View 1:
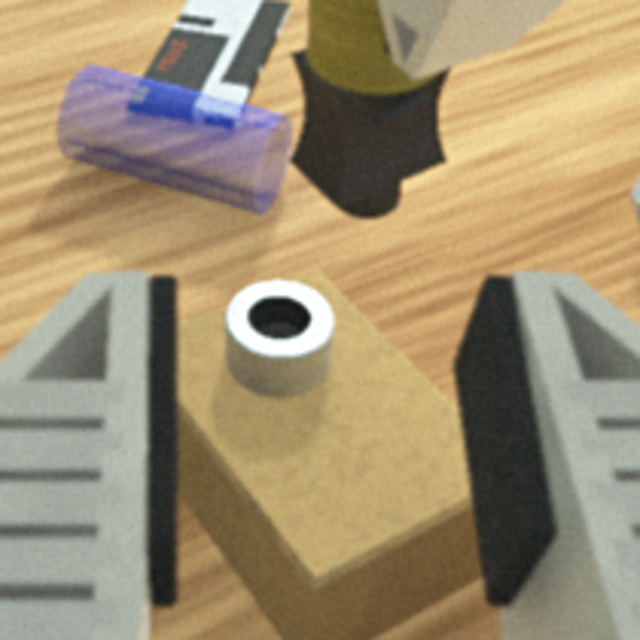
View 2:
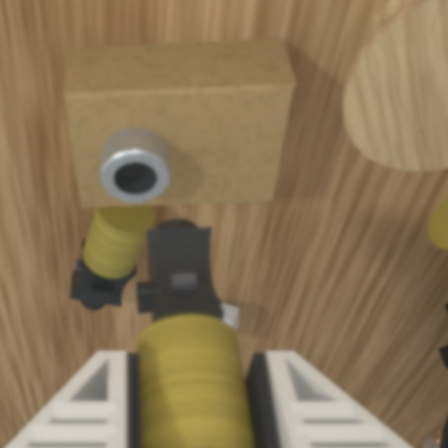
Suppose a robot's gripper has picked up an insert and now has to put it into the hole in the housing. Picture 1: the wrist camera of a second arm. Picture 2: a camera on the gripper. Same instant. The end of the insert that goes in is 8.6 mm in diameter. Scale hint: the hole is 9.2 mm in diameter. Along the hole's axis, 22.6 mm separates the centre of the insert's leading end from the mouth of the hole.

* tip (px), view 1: (365, 197)
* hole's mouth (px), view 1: (279, 317)
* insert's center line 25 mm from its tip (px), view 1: (375, 28)
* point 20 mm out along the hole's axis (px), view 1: (283, 200)
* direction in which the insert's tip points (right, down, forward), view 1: [0.04, 0.81, 0.58]
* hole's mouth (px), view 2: (135, 178)
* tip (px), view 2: (176, 234)
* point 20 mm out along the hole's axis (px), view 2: (135, 251)
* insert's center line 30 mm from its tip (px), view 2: (191, 393)
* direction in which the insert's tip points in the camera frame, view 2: [-0.02, -0.79, 0.62]
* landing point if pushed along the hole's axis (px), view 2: (170, 150)
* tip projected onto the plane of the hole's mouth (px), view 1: (355, 330)
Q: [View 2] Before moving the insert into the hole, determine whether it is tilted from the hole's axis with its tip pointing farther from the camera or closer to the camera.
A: closer
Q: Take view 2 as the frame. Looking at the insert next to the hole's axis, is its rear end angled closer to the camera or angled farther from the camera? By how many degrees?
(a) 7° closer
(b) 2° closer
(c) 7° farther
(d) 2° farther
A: d
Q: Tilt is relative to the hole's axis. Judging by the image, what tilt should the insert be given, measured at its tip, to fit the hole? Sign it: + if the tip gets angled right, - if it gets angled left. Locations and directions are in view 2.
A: 2°
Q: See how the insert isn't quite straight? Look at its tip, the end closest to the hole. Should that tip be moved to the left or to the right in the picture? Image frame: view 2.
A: Right
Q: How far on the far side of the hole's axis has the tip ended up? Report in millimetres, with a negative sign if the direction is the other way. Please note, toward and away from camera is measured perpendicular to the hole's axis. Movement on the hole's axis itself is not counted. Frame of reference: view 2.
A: -7.2
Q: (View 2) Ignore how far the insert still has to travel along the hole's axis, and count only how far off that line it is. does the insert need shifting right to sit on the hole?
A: no
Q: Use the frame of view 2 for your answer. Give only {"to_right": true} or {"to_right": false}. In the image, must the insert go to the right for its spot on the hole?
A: {"to_right": false}
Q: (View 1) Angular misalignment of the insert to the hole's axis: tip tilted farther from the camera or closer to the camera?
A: farther
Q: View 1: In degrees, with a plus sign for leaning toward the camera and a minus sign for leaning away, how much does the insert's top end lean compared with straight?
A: +3°
